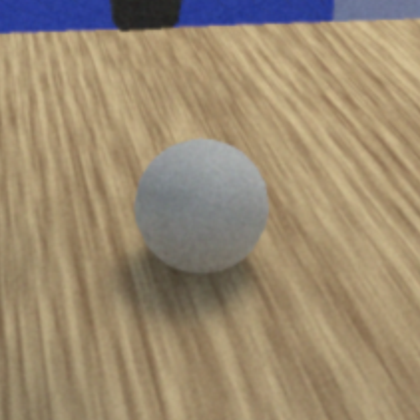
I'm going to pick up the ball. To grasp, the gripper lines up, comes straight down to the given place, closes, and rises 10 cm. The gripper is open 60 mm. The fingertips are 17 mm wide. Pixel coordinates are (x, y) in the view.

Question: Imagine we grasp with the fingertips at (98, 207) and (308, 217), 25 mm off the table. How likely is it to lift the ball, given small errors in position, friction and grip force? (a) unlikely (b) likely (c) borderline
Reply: c
